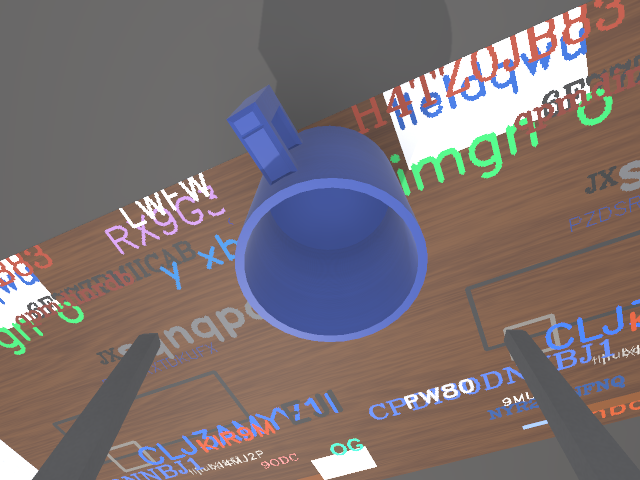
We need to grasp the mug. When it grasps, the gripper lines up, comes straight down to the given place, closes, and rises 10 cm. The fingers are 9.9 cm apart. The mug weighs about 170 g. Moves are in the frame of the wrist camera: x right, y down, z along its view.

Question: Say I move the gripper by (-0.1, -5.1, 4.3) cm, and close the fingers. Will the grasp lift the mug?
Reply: Yes.

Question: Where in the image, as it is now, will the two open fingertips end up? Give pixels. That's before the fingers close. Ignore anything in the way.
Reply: (198, 182) and (452, 178)

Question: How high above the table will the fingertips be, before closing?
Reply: 5.5 cm

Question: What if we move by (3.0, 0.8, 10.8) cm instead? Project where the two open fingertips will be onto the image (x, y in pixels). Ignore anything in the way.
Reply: (289, 306) and (470, 304)

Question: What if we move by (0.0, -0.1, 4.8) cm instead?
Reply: (205, 307) and (451, 304)
